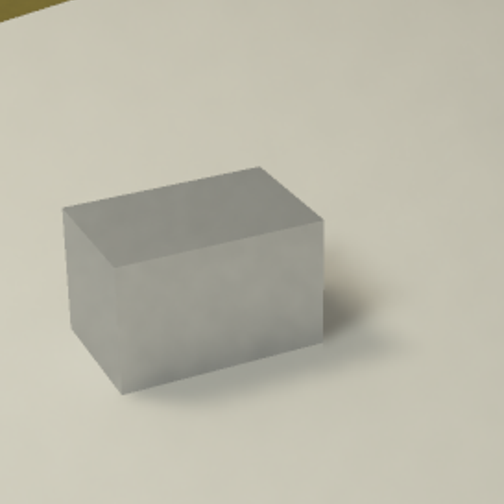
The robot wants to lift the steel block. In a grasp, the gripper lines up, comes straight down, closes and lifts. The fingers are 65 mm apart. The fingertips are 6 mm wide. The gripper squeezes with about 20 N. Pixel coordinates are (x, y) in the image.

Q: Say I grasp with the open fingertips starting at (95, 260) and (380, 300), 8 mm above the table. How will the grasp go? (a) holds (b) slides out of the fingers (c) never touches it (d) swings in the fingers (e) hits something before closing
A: b
